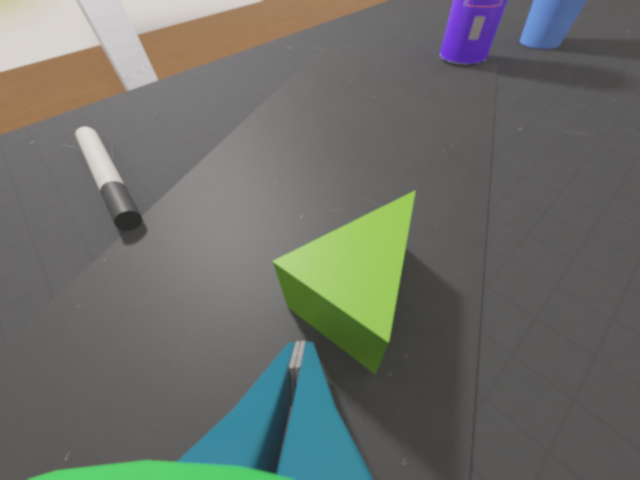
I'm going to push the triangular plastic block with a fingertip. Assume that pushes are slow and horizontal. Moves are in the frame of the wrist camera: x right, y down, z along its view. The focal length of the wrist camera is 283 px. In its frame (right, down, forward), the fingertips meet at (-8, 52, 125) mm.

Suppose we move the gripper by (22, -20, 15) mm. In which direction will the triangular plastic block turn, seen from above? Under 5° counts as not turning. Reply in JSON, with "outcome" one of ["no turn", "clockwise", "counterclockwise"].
{"outcome": "no turn"}
